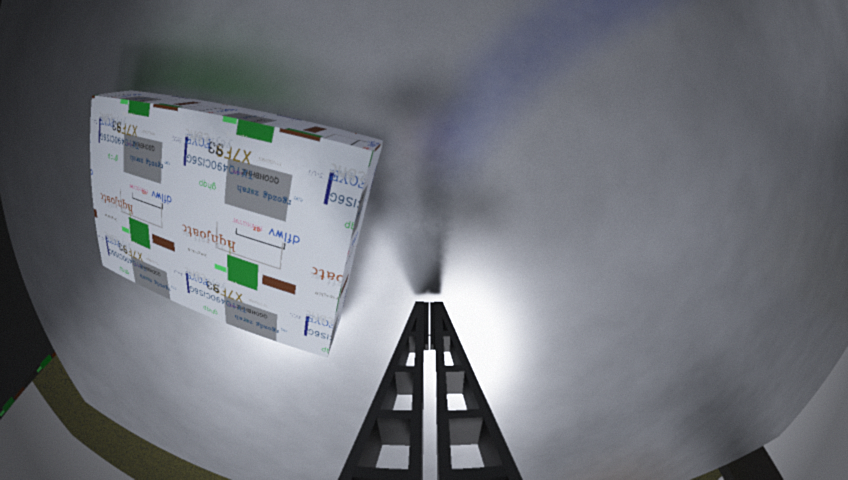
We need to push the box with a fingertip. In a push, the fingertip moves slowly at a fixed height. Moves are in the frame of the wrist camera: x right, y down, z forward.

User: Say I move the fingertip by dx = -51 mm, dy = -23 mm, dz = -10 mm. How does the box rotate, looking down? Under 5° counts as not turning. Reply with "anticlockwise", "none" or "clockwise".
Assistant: none

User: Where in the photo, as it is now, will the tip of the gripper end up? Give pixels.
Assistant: (311, 253)
